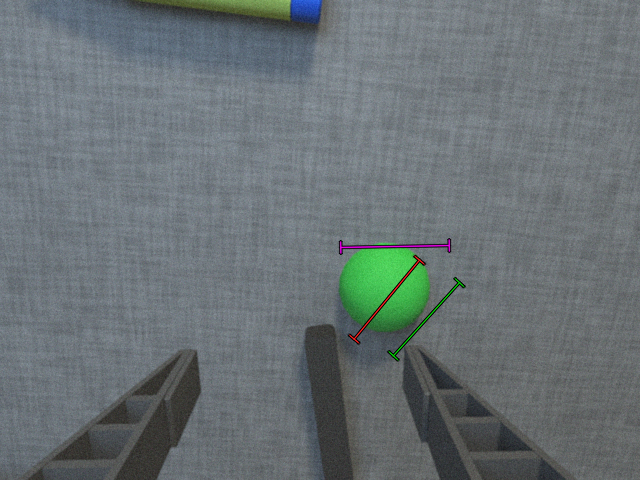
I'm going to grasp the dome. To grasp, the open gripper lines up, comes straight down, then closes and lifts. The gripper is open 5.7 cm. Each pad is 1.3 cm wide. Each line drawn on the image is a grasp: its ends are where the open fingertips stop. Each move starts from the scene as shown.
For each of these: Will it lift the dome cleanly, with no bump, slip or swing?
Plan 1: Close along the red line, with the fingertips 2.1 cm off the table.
No.
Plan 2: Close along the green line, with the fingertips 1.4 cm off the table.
No.
